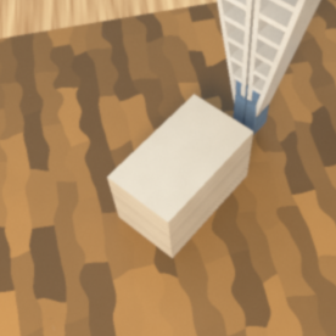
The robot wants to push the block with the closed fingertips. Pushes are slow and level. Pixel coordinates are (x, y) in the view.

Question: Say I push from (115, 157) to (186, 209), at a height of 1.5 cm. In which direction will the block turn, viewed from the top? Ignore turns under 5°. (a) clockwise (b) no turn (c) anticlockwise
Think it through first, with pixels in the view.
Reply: In the view, it goes mostly right.
The center of mass is at (183, 176). Projected to the push's height, it's at (183, 183).
The push's line passes below the center of mass.
Pushing right, below the center of mass, turns it counterclockwise.
Answer: c
